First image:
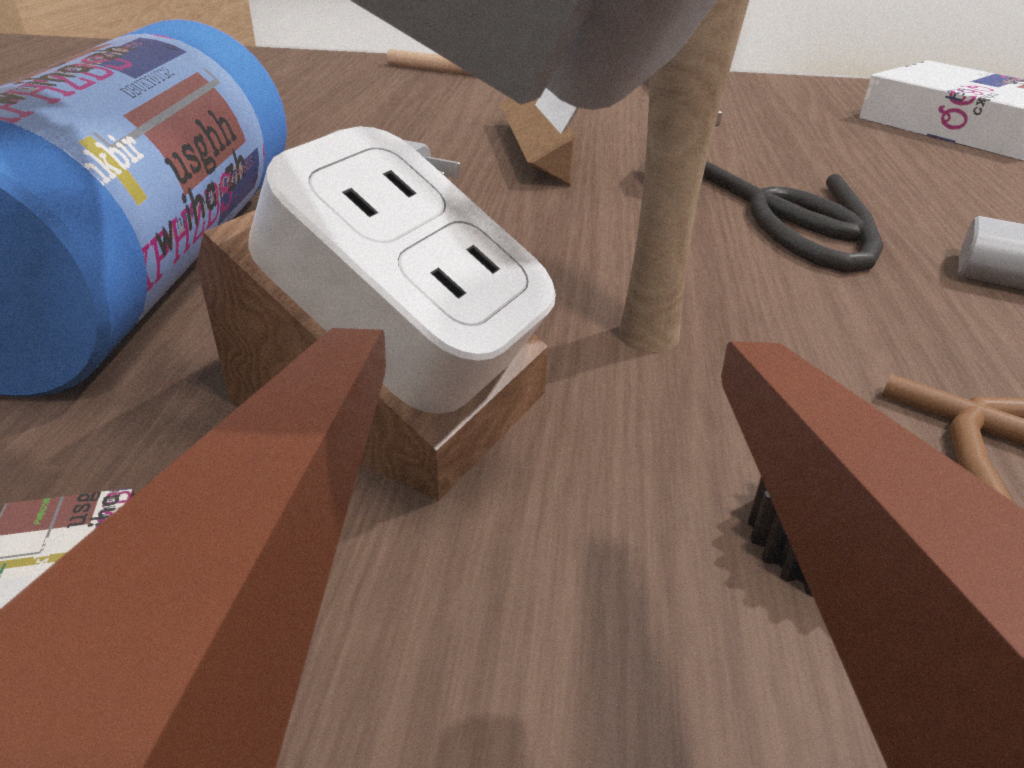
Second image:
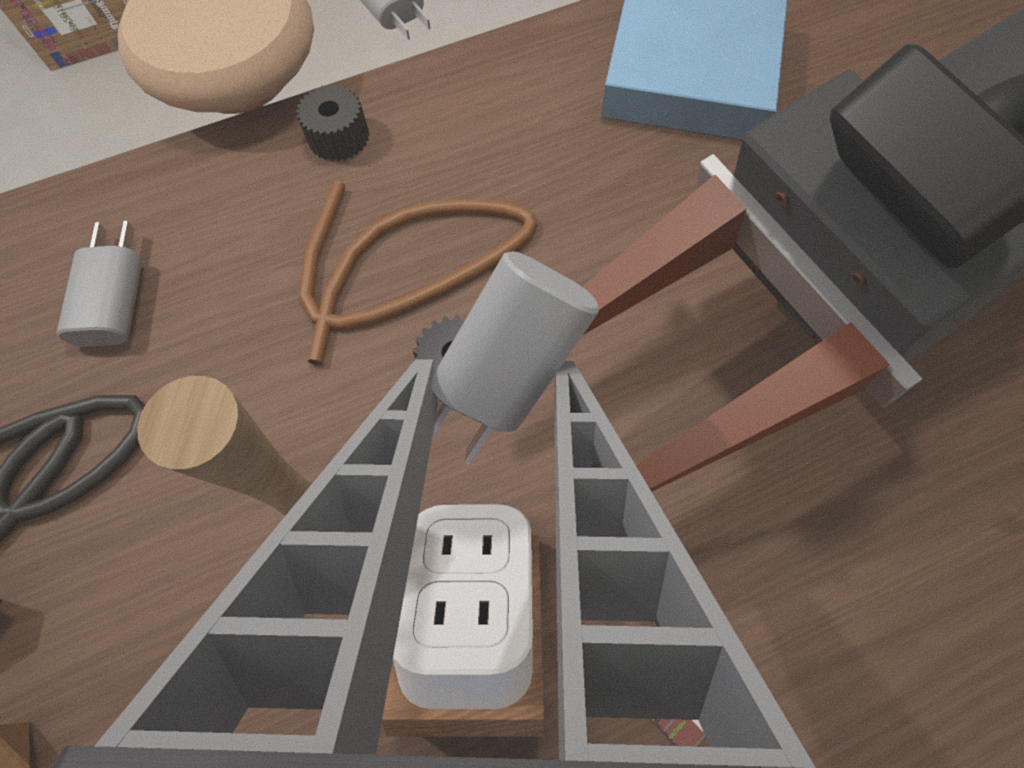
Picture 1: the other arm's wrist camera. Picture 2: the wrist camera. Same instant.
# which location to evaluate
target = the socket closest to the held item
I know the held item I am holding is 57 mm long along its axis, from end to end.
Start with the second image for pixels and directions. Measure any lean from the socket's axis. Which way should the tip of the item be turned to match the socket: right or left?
Right

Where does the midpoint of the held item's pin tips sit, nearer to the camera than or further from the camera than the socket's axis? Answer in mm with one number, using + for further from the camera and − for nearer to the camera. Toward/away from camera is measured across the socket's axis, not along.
0.5

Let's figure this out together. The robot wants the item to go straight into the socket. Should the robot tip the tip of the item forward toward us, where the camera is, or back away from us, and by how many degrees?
Back away from us, 3 degrees.
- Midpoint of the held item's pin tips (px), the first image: [577, 96]
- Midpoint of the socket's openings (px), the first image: [466, 270]
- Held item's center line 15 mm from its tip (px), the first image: [607, 44]
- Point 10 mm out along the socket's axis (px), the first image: [486, 236]
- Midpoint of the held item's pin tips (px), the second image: [447, 448]
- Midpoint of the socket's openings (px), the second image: [467, 544]
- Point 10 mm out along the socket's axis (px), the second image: [465, 524]
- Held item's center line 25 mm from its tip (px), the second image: [489, 380]
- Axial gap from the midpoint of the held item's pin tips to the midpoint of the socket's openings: 42.3 mm
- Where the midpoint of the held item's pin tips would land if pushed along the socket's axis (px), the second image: [457, 544]
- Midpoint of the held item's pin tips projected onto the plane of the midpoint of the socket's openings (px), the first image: [474, 265]

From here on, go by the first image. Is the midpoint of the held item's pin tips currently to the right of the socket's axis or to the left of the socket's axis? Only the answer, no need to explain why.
Right

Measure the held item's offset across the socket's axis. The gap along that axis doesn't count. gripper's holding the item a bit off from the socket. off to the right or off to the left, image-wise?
to the right
